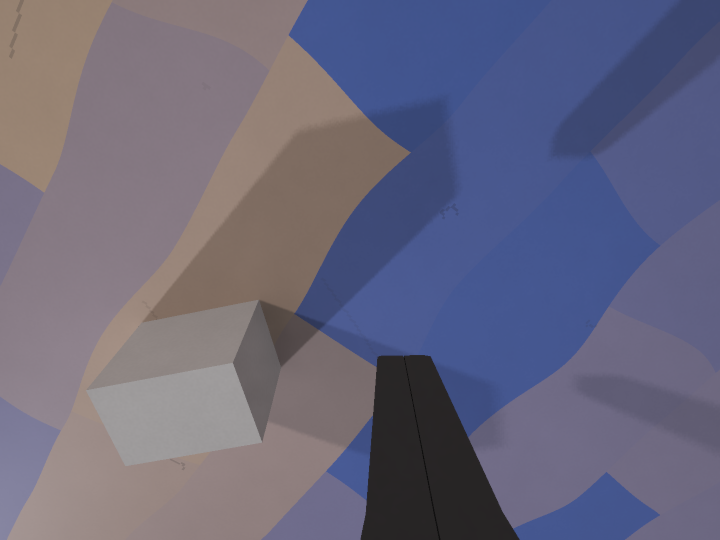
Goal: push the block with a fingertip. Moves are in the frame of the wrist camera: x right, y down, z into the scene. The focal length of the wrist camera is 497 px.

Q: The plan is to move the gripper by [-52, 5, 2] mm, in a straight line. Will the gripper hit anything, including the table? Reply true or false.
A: true

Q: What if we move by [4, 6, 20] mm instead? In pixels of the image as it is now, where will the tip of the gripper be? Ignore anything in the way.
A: [409, 372]

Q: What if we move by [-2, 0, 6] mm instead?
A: [393, 359]

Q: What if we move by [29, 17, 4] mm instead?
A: [520, 430]

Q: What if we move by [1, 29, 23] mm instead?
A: [399, 449]
